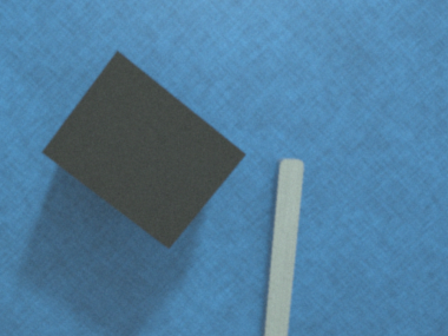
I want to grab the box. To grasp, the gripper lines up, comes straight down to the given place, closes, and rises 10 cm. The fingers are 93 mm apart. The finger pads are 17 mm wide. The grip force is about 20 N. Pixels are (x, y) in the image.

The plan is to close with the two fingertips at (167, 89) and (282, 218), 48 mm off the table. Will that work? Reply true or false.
false
